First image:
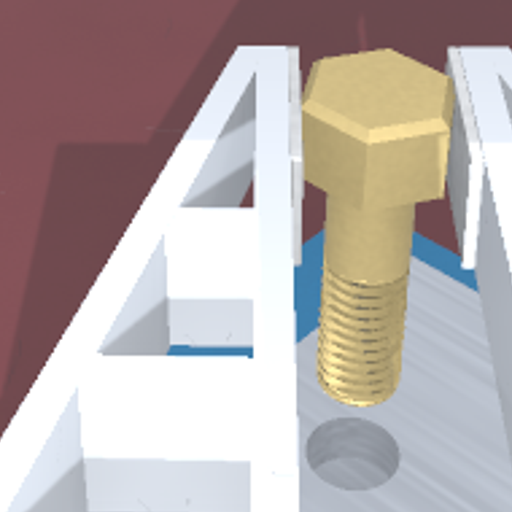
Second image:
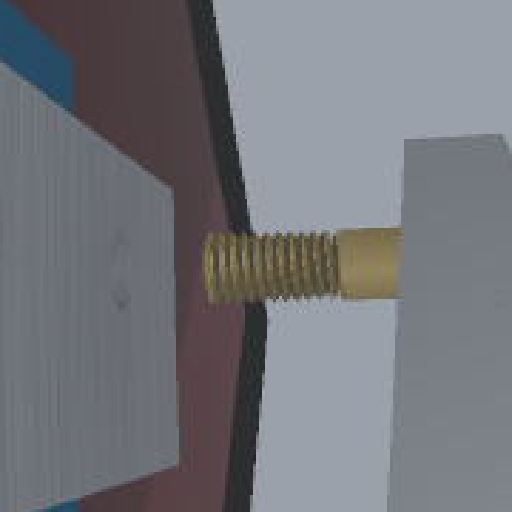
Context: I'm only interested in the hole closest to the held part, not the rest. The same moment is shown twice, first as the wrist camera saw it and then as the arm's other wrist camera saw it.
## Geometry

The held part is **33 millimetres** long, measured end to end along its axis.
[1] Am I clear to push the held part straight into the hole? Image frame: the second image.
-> Yes. It's lined up and straight, so slide it straight in.
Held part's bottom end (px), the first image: [357, 377]
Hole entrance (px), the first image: [352, 452]
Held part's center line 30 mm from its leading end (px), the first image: [377, 114]
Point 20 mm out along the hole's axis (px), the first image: [360, 295]
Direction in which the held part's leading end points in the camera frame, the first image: [0.00, 0.89, 0.45]
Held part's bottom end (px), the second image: [209, 268]
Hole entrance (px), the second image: [120, 269]
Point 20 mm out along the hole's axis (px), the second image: [298, 262]
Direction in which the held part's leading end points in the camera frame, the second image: [-1.00, 0.05, 0.08]
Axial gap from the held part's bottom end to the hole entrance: 10.1 mm
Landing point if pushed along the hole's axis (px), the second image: [120, 271]
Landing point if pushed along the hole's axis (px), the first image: [353, 454]
